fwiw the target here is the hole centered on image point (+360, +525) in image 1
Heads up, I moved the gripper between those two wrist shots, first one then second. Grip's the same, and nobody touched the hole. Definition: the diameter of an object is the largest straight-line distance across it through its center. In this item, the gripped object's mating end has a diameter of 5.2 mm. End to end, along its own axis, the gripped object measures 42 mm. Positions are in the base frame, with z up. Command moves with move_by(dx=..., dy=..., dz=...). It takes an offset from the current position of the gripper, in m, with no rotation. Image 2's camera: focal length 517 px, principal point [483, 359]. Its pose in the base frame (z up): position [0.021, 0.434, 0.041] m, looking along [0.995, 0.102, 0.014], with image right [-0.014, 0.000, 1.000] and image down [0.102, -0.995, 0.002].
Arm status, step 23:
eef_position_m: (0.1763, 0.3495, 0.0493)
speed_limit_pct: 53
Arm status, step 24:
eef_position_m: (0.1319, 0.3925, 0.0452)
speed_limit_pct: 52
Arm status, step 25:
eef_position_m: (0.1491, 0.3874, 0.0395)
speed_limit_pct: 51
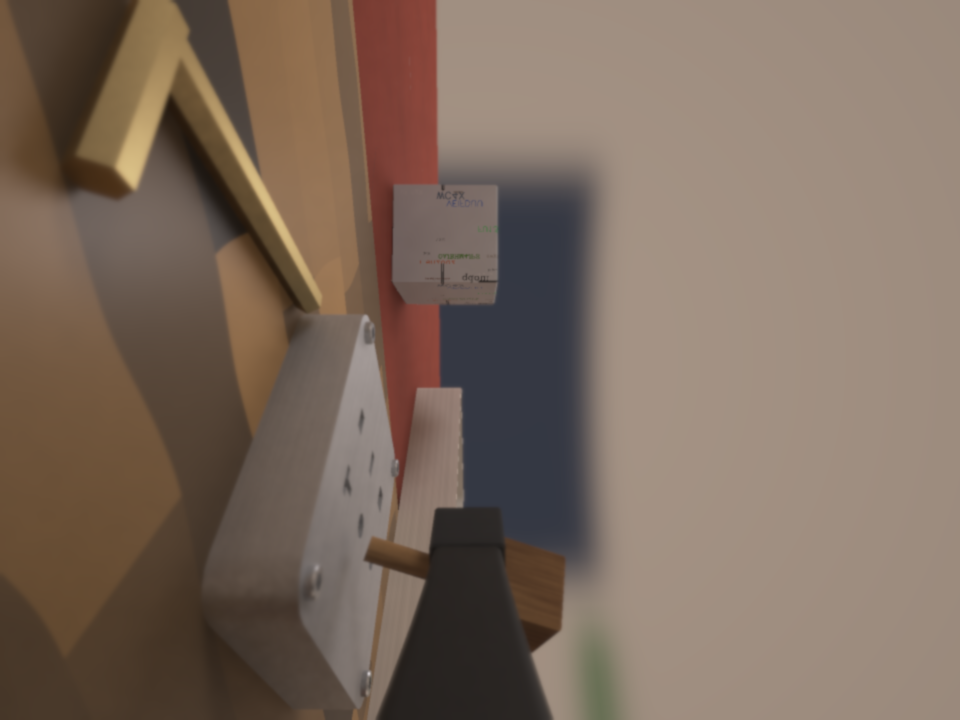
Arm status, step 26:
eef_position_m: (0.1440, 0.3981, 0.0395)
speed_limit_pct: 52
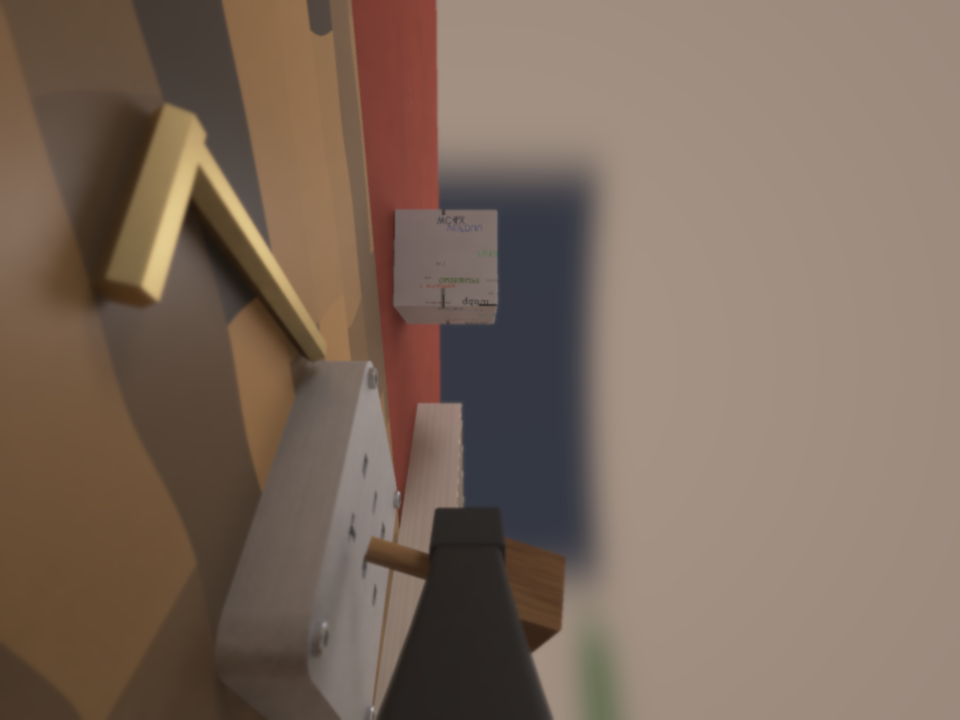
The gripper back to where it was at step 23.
move_by(dx=0.0323, dy=-0.0486, dz=0.0098)
